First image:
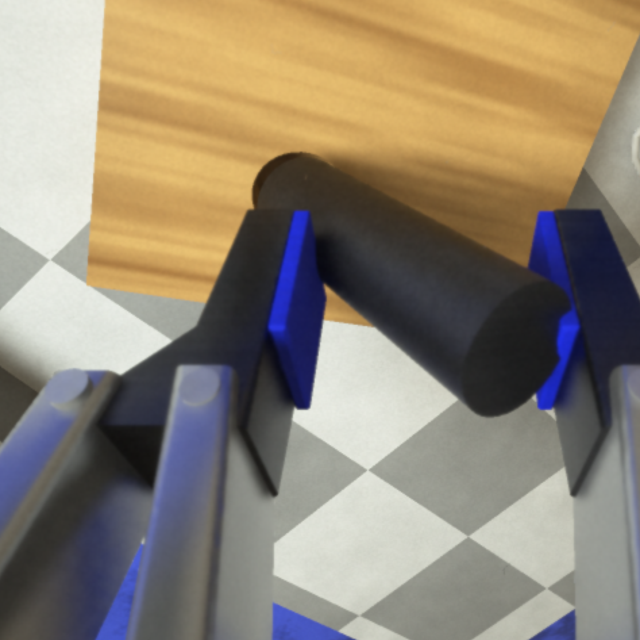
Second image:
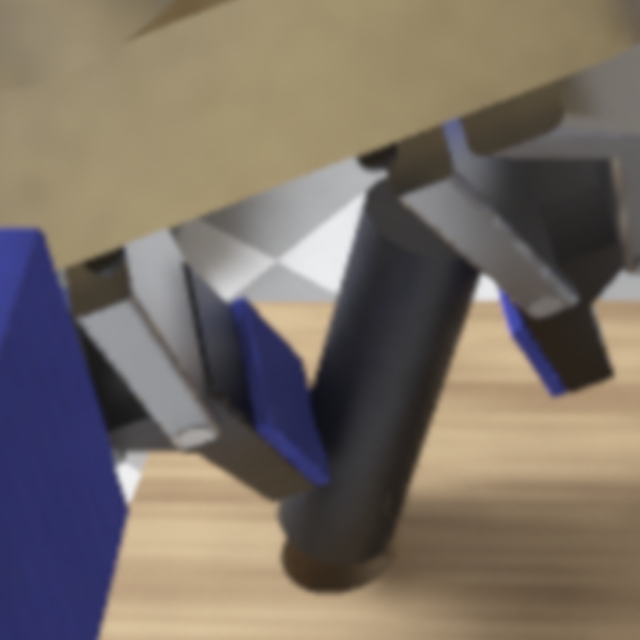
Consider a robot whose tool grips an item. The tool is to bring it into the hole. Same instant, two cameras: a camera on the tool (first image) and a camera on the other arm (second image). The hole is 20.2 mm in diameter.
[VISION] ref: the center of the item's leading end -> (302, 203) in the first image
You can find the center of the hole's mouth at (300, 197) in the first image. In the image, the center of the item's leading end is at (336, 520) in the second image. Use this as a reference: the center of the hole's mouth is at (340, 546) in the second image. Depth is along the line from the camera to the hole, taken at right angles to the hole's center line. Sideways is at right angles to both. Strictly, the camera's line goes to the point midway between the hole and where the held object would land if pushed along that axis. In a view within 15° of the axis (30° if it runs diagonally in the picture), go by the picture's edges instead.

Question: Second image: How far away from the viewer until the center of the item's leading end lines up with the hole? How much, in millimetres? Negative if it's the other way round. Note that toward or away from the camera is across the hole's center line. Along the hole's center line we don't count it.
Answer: -0.7
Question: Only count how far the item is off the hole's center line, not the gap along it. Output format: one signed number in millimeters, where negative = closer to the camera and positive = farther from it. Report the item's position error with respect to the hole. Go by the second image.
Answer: 0.7
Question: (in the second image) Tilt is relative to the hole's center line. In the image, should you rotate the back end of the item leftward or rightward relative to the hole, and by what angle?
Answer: Leftward, 25°
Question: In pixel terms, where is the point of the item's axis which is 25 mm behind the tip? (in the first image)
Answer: (365, 245)
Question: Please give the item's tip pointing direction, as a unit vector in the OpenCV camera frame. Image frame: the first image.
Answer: [-0.59, -0.37, 0.72]
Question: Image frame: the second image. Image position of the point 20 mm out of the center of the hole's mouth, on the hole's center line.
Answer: (312, 465)
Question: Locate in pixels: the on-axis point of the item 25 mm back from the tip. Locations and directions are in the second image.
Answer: (370, 409)
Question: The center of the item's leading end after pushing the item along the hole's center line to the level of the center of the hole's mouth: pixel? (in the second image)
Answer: (343, 542)
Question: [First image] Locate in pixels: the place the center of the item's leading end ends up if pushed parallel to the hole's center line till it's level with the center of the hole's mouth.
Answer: (302, 193)
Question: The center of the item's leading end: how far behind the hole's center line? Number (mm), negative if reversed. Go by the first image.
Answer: -0.9
